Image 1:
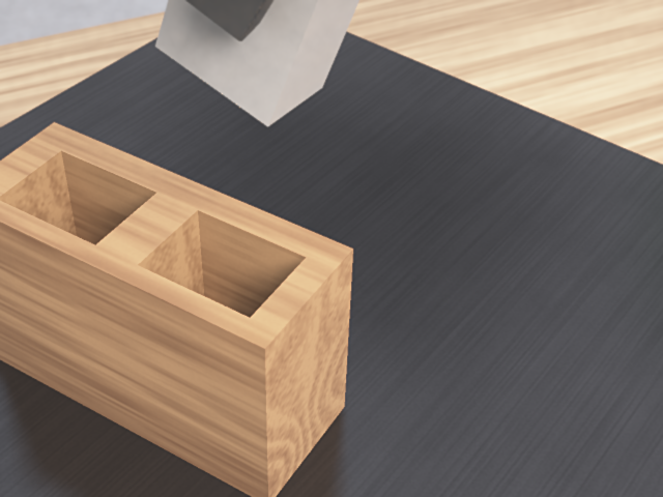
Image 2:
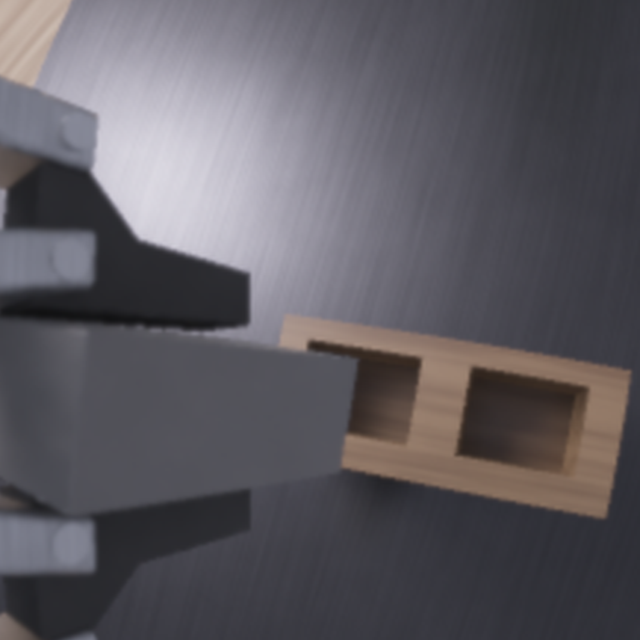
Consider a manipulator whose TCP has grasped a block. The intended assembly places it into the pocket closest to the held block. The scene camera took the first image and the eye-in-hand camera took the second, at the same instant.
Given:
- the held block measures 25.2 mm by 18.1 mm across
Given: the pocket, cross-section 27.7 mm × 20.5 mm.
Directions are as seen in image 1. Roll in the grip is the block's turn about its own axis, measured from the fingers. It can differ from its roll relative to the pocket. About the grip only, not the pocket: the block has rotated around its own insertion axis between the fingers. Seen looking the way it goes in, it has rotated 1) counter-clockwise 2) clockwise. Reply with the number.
2
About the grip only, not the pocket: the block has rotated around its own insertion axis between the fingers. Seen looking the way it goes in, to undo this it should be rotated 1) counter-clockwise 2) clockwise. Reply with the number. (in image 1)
1
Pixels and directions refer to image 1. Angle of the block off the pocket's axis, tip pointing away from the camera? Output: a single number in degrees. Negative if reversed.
+5
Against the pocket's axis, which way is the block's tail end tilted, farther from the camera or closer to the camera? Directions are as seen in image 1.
Closer
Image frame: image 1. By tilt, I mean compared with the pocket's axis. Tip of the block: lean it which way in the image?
Right
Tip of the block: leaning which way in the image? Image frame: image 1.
Left
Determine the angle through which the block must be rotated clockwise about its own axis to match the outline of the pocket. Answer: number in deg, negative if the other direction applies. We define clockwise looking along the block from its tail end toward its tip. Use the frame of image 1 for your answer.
-1
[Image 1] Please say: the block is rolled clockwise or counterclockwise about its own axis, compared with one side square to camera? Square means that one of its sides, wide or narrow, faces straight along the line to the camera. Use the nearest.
Clockwise
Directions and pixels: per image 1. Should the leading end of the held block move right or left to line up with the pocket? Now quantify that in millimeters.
Left, 5.1 mm
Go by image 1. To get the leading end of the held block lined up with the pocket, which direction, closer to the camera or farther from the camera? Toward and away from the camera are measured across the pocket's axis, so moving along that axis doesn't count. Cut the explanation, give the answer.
Closer
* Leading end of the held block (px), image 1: [240, 68]
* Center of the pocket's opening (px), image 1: [222, 261]
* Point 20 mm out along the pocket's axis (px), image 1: [218, 185]
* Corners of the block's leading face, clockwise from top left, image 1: [154, 47], [215, 14], [321, 88], [267, 127]
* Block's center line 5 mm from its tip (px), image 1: [247, 46]
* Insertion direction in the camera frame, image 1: [-0.03, 0.74, 0.68]
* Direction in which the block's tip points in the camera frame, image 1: [-0.33, 0.66, 0.68]
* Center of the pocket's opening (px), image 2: [356, 391]
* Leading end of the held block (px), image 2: [285, 402]
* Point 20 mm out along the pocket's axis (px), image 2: [336, 383]
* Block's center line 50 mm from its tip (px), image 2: [27, 402]
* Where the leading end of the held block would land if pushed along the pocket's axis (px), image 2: [343, 414]
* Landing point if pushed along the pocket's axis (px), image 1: [246, 249]
